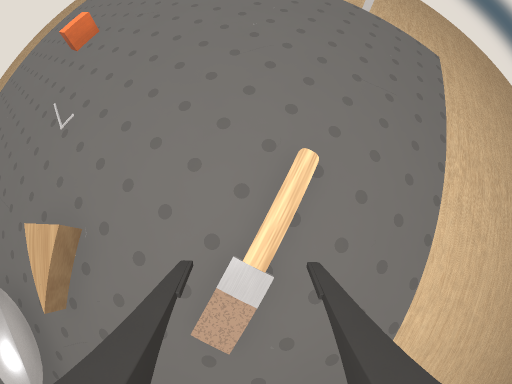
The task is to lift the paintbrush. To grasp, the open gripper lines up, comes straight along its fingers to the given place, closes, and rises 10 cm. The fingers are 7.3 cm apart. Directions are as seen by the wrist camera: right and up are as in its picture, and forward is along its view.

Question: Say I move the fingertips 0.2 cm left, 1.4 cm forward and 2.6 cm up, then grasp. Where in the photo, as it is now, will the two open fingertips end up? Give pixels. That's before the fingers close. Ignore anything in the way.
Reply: [195, 220] and [301, 222]

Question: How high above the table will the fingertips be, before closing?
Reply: 2.1 cm

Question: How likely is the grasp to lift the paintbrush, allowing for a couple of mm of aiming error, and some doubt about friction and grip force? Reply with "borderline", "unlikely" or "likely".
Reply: unlikely

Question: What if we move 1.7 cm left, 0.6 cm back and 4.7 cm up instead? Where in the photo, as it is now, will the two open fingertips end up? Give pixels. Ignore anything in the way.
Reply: [161, 189] and [282, 191]

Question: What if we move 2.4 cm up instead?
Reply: [191, 226] and [308, 228]
